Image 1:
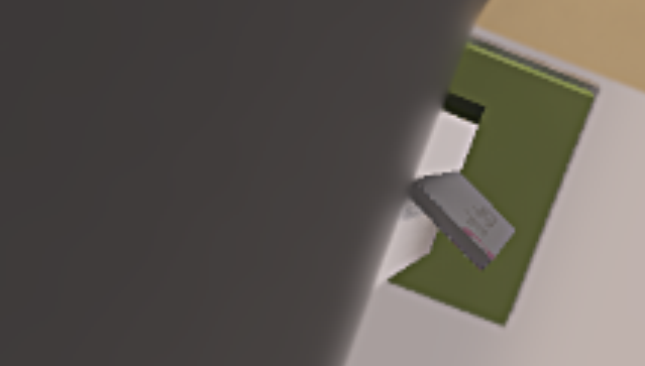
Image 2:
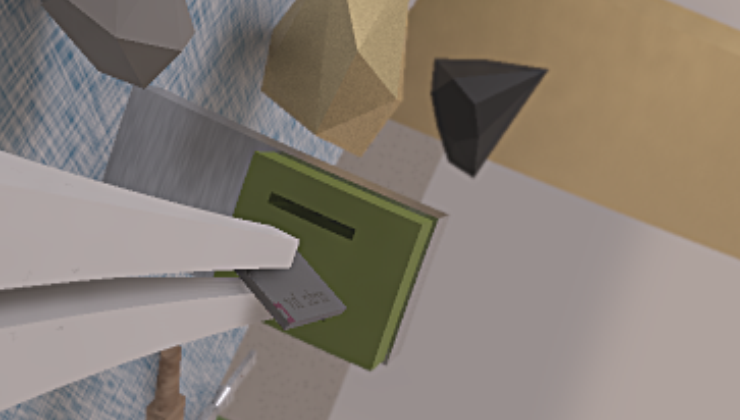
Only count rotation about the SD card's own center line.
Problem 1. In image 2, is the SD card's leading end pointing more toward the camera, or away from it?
away
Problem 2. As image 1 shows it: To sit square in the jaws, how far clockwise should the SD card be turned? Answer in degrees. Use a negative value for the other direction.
-24
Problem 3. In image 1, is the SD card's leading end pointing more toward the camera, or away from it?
away
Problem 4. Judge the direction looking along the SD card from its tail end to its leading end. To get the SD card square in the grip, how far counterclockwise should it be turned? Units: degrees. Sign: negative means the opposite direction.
24
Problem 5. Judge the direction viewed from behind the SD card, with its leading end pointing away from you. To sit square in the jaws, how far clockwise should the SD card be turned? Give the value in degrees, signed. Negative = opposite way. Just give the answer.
-24
